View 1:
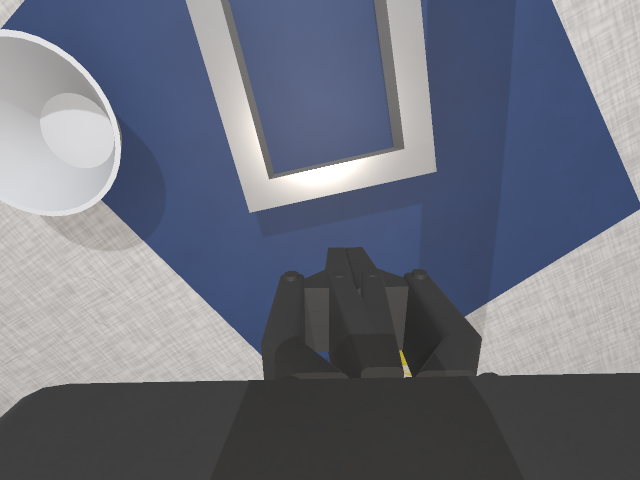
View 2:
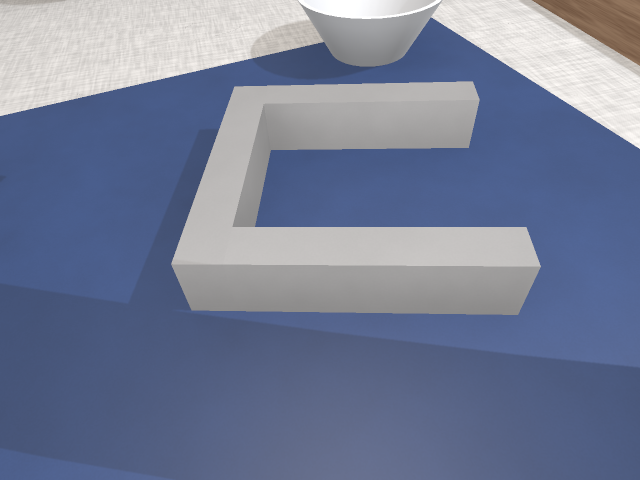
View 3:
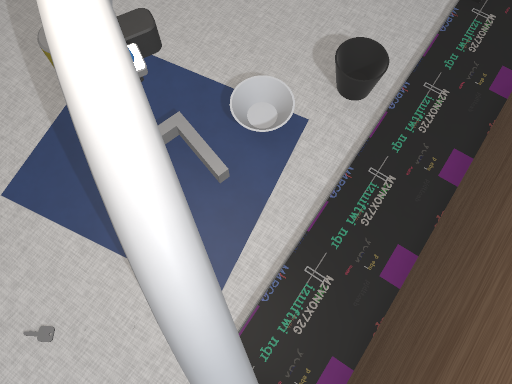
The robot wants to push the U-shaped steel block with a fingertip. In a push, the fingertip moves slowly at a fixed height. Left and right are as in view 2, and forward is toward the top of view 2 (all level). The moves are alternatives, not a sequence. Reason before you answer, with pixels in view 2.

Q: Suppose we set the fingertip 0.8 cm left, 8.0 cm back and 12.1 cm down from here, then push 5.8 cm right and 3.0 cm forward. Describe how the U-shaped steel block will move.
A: Center of mass: (320, 180)
Path: (138, 300) to (281, 242)
Looking along the push, its line passes 2.4 cm right of the center of mass.
Pushing on the right turns it counterclockwise.
Answer: It slides, and turns counterclockwise by about 15° (seen from above).

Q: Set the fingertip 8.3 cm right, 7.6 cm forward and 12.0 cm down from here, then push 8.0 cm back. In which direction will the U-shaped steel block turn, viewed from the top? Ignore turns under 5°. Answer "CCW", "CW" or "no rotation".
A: Center of mass: (320, 180)
Path: (344, 97) to (350, 175)
Looking along the push, its line passes 1.5 cm left of the center of mass.
Pushing on the left turns it clockwise.
Answer: CW

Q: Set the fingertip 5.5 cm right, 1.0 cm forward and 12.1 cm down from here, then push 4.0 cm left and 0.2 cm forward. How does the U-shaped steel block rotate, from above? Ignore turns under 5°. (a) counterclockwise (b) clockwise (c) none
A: Center of mass: (320, 180)
Path: (297, 163) to (225, 163)
Looking along the push, its line passes 2.3 cm right of the center of mass.
Pushing on the right turns it counterclockwise.
Answer: a

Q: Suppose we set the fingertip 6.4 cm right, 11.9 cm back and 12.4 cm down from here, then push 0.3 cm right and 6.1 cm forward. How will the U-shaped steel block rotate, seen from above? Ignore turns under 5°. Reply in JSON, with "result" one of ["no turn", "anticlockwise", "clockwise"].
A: Center of mass: (320, 180)
Path: (310, 389) to (318, 260)
Looking along the push, its line passes 0.1 cm right of the center of mass.
That leaves almost no lever to turn it.
Answer: {"result": "no turn"}

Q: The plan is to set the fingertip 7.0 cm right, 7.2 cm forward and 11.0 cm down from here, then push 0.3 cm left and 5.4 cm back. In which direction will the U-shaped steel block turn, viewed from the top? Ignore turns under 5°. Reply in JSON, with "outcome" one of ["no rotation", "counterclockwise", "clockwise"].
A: Center of mass: (320, 180)
Path: (323, 86) to (318, 135)
Looking along the push, its line passes 0.2 cm right of the center of mass.
That leaves almost no lever to turn it.
Answer: {"outcome": "no rotation"}

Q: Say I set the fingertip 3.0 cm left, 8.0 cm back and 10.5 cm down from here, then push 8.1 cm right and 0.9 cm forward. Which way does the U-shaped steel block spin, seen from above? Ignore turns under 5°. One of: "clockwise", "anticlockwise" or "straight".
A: Center of mass: (320, 180)
Path: (71, 278) to (278, 253)
Looking along the push, its line passes 5.5 cm right of the center of mass.
Pushing on the right turns it counterclockwise.
Answer: anticlockwise

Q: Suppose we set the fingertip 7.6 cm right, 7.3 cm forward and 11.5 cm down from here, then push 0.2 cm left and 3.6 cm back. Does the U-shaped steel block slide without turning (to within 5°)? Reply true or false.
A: Center of mass: (320, 180)
Path: (332, 93) to (330, 125)
Looking along the push, its line passes 0.3 cm left of the center of mass.
That leaves almost no lever to turn it.
Answer: true
